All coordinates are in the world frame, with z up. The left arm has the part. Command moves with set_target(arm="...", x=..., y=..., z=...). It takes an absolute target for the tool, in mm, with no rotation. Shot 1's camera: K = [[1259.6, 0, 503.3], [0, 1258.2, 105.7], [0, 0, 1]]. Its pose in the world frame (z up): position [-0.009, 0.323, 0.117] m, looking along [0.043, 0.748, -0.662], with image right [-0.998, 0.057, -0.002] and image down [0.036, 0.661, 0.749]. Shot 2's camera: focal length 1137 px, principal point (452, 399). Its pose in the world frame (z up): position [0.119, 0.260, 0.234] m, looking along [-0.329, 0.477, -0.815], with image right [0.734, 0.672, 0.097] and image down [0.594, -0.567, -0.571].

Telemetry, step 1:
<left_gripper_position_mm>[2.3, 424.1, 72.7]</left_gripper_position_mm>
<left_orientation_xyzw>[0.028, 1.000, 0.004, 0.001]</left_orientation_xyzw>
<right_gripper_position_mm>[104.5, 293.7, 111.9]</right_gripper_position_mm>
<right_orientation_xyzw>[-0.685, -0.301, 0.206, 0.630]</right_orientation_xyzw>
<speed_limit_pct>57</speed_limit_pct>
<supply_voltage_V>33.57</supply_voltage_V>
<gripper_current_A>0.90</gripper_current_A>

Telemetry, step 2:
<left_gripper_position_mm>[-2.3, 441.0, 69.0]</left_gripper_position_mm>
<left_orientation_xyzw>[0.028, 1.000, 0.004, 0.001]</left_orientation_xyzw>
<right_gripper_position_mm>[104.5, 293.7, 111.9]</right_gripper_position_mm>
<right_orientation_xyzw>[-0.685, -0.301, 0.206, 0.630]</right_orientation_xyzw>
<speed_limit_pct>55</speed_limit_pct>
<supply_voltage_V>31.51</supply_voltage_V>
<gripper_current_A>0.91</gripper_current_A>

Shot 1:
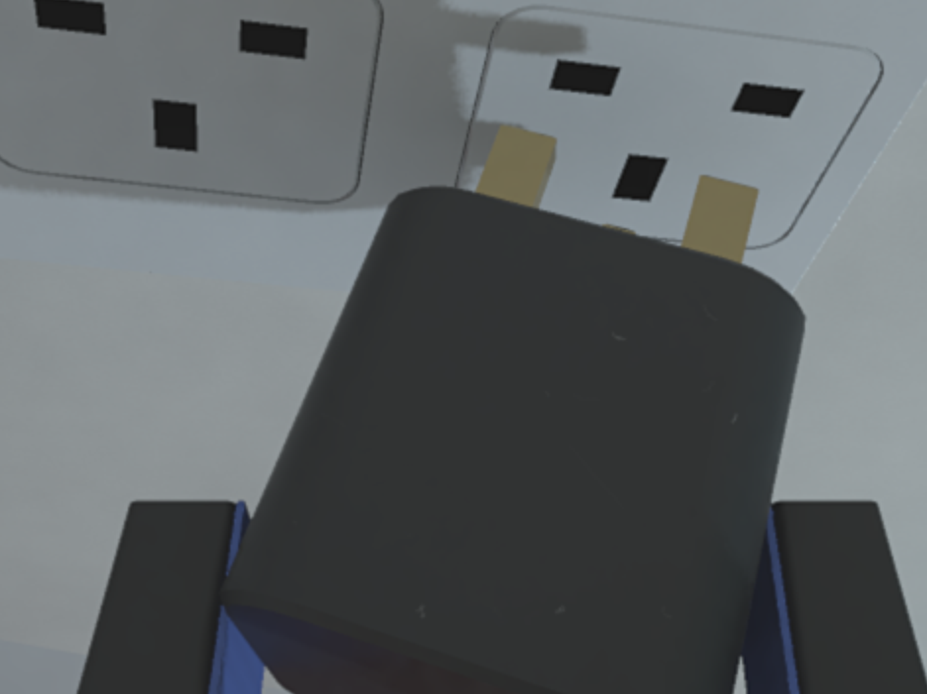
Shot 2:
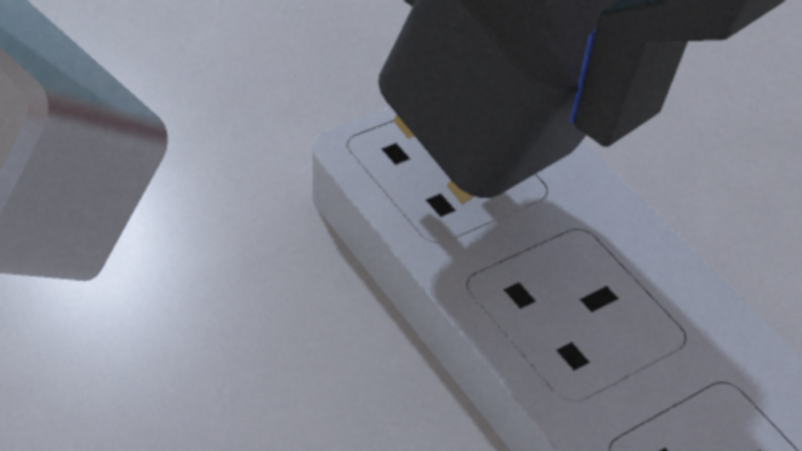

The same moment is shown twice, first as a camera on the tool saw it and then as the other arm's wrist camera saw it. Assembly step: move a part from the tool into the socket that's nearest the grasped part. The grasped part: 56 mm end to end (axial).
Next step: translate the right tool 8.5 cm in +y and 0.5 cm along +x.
set_target(arm="right", x=109.5, y=378.7, z=111.9)
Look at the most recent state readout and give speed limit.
55%
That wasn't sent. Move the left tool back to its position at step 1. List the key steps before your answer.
Now at [-2.3, 441.0, 69.0]
Move by [4.6, -16.9, 3.7]
x: -2.3 + 4.6 = 2.3
y: 441.0 - 16.9 = 424.1
z: 69.0 + 3.7 = 72.7
So: set_target(arm="left", x=2.3, y=424.1, z=72.7)
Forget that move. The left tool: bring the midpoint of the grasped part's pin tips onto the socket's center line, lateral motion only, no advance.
set_target(arm="left", x=-7.1, y=443.9, z=69.0)
